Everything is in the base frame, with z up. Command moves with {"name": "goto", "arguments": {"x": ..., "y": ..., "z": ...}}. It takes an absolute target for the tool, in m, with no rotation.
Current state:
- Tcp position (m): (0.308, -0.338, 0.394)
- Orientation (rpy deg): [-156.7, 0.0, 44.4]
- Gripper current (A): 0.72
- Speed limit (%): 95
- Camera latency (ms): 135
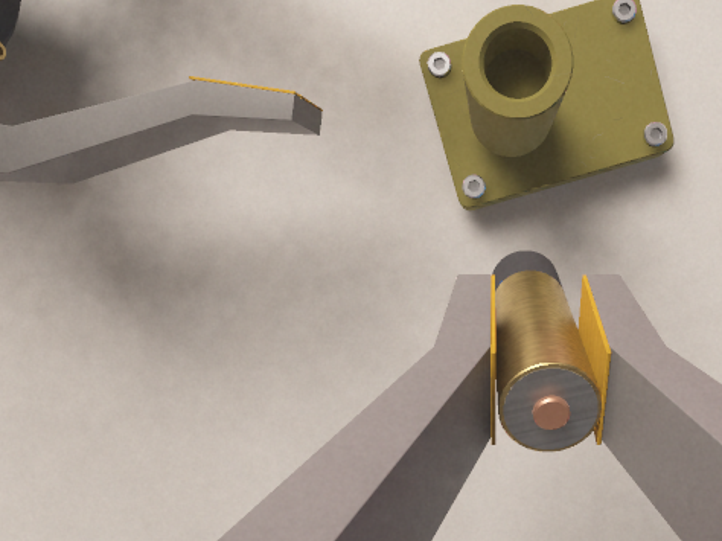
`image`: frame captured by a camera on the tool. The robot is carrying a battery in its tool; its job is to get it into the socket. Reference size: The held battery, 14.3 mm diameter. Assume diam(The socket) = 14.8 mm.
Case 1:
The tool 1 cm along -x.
{"name": "goto", "arguments": {"x": 0.298, "y": -0.338, "z": 0.394}}
